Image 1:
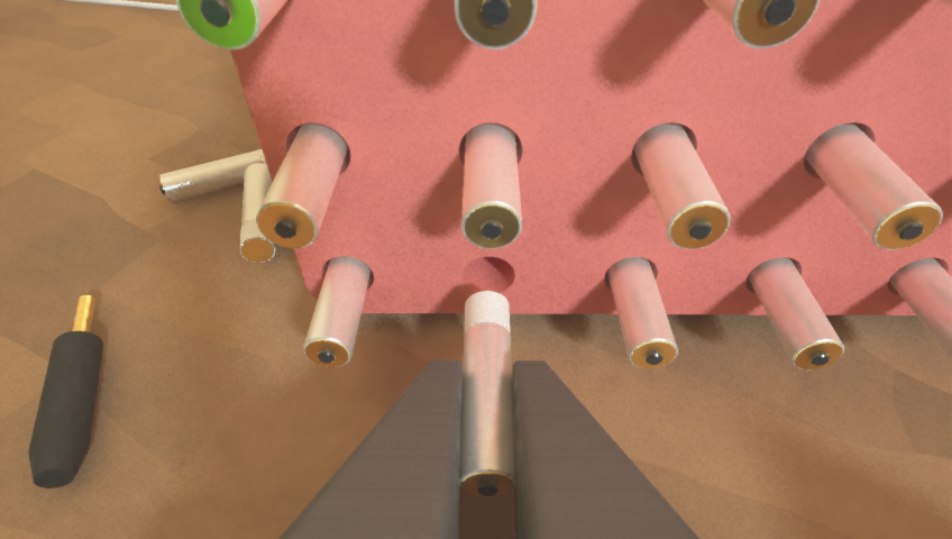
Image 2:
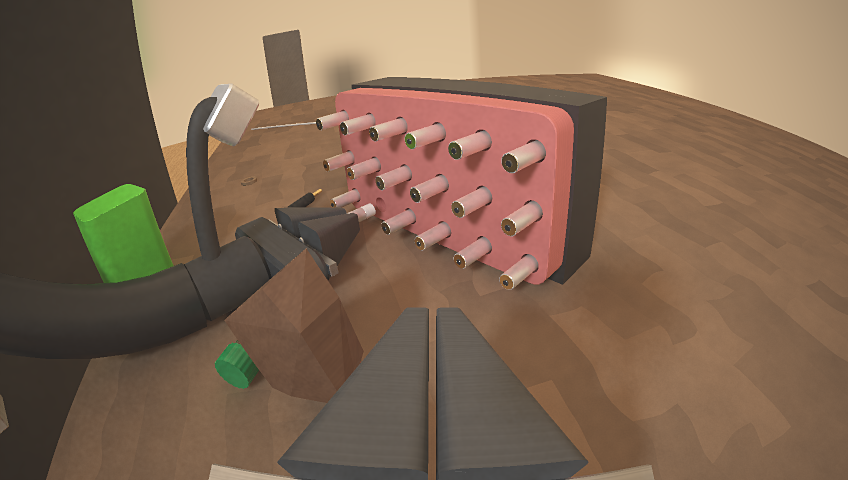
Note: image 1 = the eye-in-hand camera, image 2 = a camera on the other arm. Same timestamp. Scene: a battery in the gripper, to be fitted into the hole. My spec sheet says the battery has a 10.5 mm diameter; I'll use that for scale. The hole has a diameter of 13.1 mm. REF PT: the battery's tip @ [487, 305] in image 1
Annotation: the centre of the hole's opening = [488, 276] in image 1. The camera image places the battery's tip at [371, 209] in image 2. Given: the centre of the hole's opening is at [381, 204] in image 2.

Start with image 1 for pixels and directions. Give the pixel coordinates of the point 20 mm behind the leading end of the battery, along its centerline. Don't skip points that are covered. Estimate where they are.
[487, 374]
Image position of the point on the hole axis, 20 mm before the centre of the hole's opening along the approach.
[489, 338]
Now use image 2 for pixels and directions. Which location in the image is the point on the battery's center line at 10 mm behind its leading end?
[362, 213]
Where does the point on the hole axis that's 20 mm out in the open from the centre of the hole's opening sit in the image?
[361, 213]
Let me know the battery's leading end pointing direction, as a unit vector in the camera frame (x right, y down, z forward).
[0.71, -0.40, 0.59]
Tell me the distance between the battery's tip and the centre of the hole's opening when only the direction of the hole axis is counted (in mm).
9
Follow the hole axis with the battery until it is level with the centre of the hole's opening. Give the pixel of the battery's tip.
[380, 205]
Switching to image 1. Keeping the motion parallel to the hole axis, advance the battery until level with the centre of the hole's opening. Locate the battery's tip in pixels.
[486, 277]
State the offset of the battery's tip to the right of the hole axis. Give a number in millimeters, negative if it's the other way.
-1
